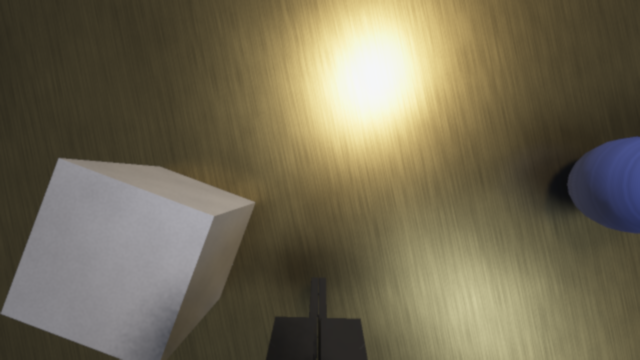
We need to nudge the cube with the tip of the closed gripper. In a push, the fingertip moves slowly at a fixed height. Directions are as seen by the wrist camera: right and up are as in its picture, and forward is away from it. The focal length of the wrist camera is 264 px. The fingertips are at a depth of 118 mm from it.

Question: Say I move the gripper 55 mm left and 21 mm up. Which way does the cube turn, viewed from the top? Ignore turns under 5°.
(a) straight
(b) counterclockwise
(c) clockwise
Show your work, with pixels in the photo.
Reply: The push goes from (318, 296) to (196, 249).
In the photo, it goes mostly left.
The center of mass is at (158, 244). Projected to the push's height, it's at (171, 239).
The push's line passes through the center of mass.
Pushing left, through the center of mass, slides it with almost no turn.
Answer: a
